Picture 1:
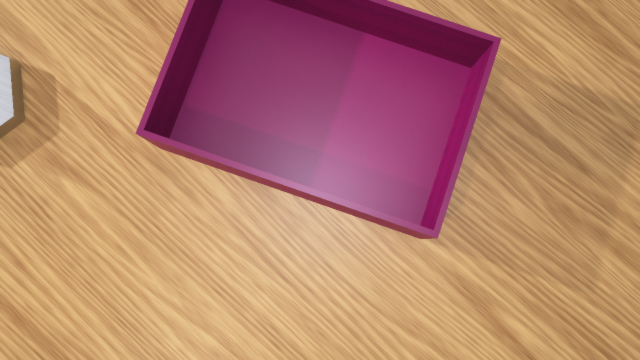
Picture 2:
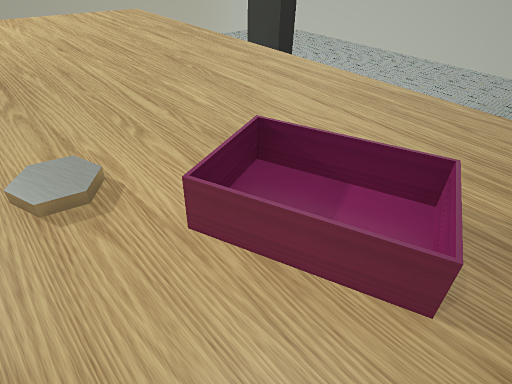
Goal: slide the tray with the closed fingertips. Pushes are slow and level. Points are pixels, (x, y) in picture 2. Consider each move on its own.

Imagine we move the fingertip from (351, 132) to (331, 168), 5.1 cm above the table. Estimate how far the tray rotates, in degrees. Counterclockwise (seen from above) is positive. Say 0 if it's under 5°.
0

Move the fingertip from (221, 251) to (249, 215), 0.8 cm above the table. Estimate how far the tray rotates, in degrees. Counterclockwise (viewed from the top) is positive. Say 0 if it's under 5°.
-12

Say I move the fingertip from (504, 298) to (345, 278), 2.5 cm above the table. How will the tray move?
It slides, and turns clockwise by about 25° (seen from above).

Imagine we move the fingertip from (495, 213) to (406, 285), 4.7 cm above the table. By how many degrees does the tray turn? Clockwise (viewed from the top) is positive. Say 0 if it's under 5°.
15

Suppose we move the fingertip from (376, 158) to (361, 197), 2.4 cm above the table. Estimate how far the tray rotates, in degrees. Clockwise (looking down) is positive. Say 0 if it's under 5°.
23
